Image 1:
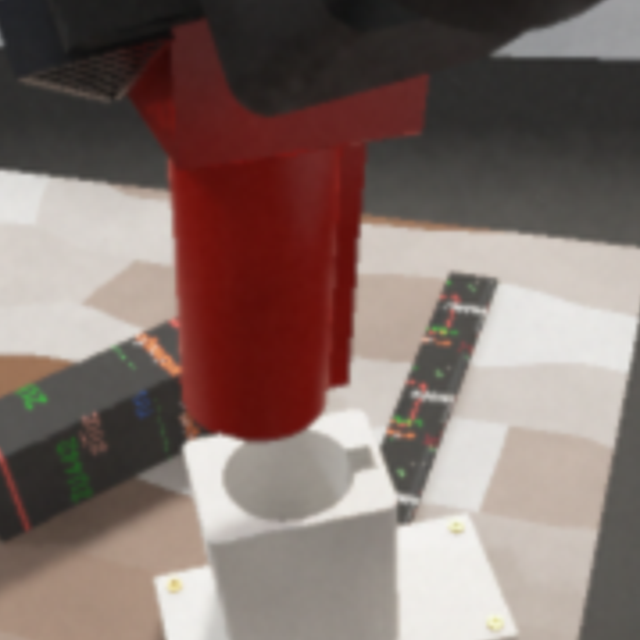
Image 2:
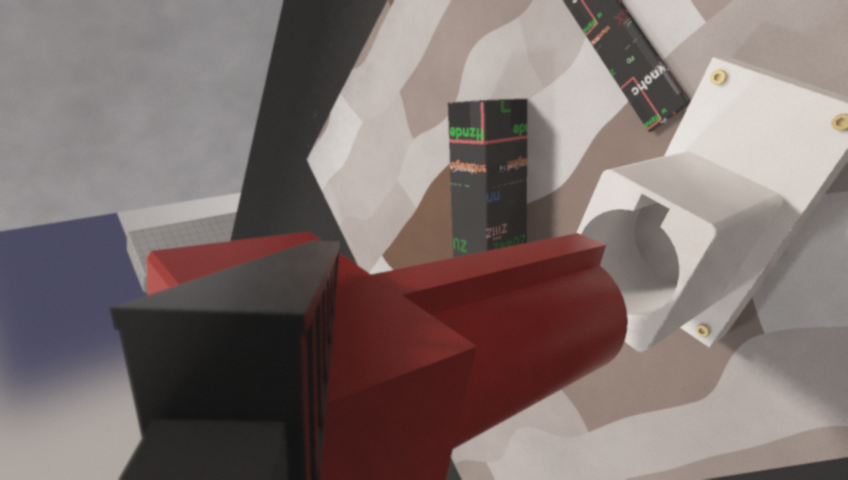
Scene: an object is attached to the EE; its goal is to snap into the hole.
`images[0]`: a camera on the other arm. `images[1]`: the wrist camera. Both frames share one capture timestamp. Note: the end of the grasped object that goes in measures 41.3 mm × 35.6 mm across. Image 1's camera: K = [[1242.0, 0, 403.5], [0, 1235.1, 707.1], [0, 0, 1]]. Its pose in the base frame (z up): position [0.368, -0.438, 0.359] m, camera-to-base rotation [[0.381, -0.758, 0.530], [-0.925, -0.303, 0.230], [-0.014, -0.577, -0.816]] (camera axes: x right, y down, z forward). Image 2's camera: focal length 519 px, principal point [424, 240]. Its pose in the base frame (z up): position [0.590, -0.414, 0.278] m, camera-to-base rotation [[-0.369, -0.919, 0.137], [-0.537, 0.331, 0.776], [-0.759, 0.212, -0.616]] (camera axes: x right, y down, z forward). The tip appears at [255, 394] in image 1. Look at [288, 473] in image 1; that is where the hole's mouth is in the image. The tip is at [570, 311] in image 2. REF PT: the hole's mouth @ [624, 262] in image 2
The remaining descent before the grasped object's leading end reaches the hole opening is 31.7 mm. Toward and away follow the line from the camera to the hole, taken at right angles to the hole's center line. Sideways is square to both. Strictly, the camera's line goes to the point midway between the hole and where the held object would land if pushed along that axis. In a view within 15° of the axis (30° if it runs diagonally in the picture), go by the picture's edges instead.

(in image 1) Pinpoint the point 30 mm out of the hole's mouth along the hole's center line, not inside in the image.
[277, 385]

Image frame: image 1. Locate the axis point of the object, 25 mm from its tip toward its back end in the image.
[255, 307]

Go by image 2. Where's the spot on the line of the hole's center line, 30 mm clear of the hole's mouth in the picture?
[571, 286]

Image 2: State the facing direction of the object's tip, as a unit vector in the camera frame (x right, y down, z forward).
[0.74, -0.12, 0.67]

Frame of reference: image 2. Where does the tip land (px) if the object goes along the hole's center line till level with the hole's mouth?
[625, 283]

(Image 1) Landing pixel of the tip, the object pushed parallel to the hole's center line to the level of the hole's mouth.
[268, 486]

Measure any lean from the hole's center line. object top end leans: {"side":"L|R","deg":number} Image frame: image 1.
{"side":"R","deg":6}

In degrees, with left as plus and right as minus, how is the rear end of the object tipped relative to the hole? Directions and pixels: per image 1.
-6°

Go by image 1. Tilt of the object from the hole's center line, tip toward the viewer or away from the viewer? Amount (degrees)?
Toward, 1°

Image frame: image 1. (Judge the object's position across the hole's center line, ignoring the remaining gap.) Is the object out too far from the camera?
No

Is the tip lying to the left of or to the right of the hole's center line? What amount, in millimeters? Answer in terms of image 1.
Left, 5.8 mm

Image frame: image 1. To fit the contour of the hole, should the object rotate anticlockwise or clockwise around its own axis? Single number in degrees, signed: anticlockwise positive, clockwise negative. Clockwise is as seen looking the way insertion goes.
-11

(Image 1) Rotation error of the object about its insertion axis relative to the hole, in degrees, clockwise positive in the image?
-11

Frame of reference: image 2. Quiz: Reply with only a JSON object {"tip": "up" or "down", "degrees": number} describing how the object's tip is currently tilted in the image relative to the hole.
{"tip": "down", "degrees": 4}
